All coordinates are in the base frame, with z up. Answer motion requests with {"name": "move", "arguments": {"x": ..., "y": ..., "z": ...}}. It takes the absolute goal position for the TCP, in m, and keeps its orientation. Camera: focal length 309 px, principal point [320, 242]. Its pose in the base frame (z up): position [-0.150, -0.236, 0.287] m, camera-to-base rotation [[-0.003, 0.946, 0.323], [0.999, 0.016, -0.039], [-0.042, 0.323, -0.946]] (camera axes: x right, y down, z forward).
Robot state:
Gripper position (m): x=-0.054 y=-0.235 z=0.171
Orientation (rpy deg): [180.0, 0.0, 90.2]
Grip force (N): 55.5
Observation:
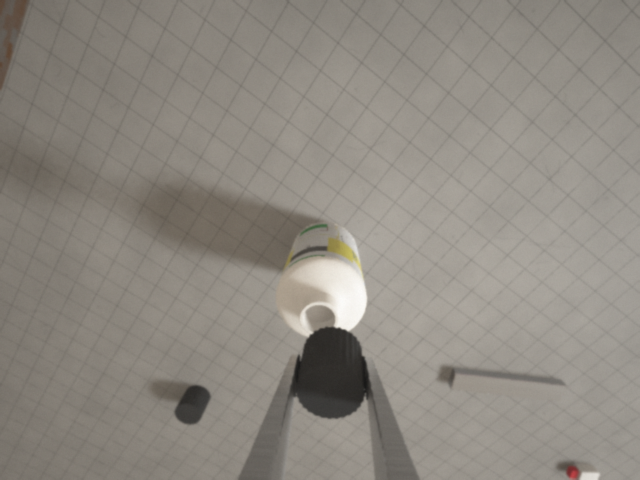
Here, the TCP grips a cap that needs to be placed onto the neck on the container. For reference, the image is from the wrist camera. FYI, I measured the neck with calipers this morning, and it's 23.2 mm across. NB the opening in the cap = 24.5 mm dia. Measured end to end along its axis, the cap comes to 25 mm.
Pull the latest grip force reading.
55.5 N
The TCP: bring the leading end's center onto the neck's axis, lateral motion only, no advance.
{"name": "move", "arguments": {"x": -0.052, "y": -0.243, "z": 0.171}}
